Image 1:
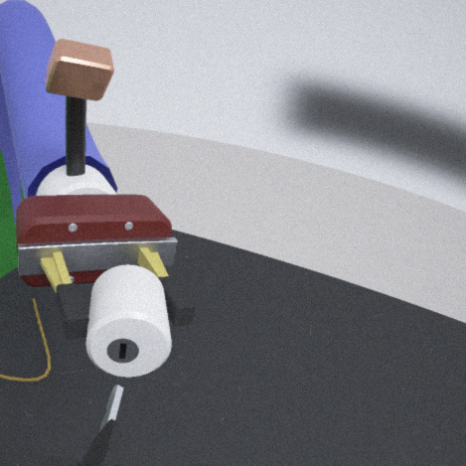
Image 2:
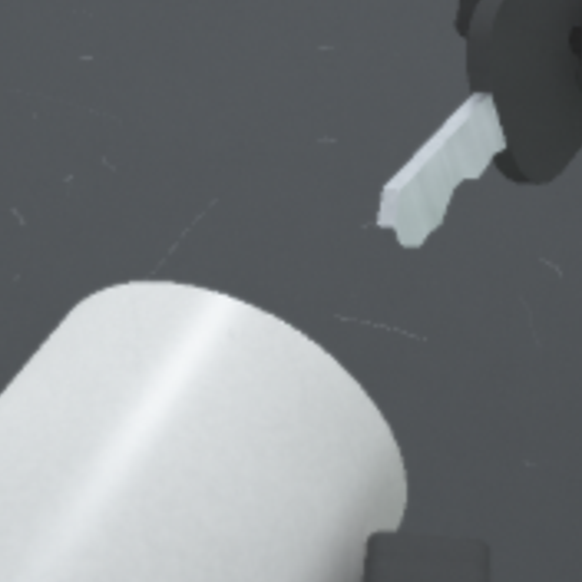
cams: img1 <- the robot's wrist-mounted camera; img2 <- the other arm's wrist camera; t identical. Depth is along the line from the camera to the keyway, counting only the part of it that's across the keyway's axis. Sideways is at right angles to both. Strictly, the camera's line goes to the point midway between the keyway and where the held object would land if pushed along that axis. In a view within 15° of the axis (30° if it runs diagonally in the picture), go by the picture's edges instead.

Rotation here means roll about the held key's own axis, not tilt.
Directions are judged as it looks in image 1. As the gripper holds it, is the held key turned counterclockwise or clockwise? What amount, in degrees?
Clockwise, 27 degrees

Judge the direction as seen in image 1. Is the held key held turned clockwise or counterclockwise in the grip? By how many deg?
Clockwise, 27 degrees
